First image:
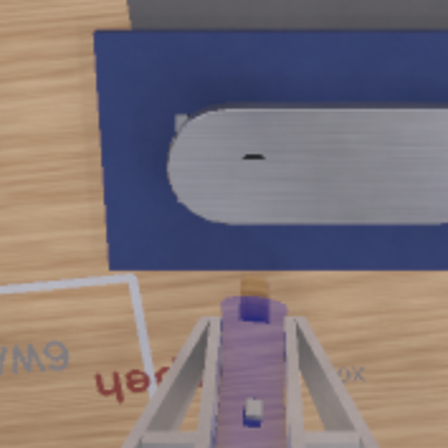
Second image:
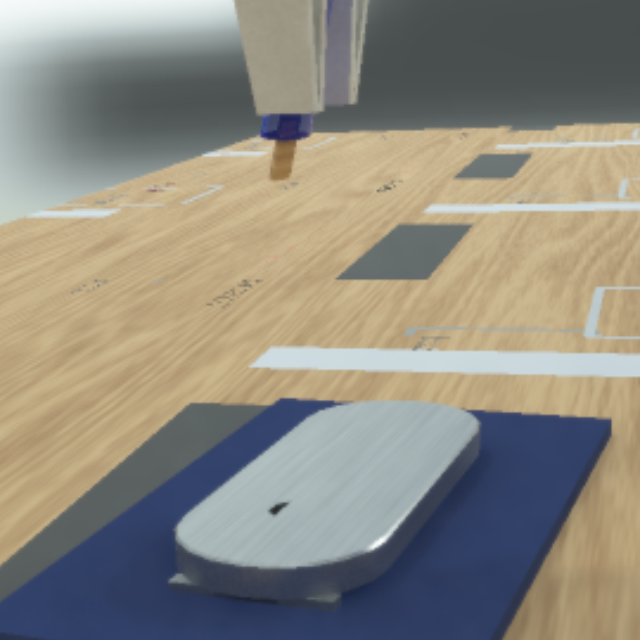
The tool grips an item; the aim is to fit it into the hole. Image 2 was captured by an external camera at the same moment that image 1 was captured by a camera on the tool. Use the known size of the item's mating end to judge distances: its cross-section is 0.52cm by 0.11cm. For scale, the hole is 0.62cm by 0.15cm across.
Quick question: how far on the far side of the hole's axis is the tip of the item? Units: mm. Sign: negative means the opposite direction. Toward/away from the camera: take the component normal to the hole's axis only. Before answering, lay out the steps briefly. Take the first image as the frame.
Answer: The first image: tip at (255, 278), hole at (254, 156)
The second image: tip at (277, 179), hole at (277, 508)
Let g be the gap along the axis, d the offset away from the first image's camera, and s the offset to the right in the first image
s ≈ 0.7 mm
In the first image it looks 22.0 mm out along the axis: 0.42 g + 0.91 d = 22.0
In the second image it looks 45.7 mm out along the axis: 0.94 g - 0.13 d + 0.31 s = 45.7
Solving: g = 48.6 mm, d = 1.7 mm
Final answer: 1.7
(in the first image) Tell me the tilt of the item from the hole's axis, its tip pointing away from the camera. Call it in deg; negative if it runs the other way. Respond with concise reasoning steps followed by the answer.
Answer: If it were straight, the item would be seen about 34° from end-on
It's seen about 48° from end-on
Its rear end leans 48 - 34 = 14° further from the camera, so its tip points nearer to the camera
Final answer: -14
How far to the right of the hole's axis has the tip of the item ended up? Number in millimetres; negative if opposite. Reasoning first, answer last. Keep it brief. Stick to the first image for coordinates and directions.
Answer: Tip at (255, 278), hole at (254, 156)
Gap along the axis ≈ 48.6 mm
Pushed straight in, it lands at (256, 163)
Its miss has a component of 2.9 px to the right
Scale that way ≈ 4.04 px/mm
Offset = 2.9 / 4.04 = 0.7 mm
Final answer: 0.7
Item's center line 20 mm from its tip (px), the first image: (252, 375)
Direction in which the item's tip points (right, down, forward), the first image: [0.02, -0.50, 0.87]
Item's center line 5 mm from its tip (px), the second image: (283, 144)
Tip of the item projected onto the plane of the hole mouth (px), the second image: (290, 507)
